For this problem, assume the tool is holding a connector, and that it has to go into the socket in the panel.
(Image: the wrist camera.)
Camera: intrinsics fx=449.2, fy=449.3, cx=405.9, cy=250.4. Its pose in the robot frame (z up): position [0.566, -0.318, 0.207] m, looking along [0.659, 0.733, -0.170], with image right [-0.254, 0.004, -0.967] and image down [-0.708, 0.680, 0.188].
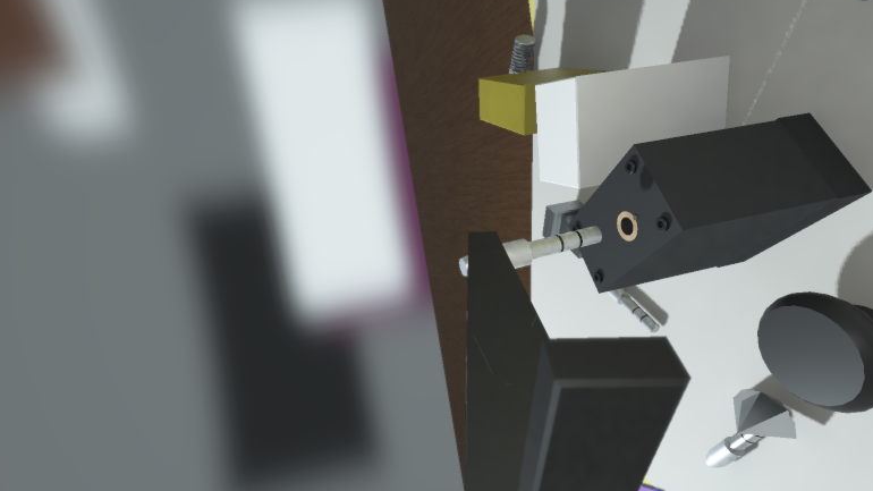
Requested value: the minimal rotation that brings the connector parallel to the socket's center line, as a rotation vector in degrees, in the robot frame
[-1, 4, 0]
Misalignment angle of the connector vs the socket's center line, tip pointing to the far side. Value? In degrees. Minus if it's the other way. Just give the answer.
3
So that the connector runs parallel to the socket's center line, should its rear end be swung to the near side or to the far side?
Far side
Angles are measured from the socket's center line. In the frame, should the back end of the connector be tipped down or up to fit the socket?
up
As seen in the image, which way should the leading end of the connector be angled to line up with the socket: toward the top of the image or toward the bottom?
bottom
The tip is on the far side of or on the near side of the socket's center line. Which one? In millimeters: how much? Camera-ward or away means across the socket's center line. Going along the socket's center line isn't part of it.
0 mm
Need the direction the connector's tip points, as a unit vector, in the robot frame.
[0.06, 0.02, -1.00]
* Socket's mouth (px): (627, 226)
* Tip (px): (598, 233)
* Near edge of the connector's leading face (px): (601, 233)
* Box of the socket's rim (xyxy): [620, 217, 633, 235]
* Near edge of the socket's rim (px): (633, 225)
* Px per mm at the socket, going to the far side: 1.8
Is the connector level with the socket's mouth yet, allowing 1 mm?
No
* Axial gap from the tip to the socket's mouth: 12 mm
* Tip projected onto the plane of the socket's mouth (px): (627, 227)
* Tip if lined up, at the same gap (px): (598, 232)
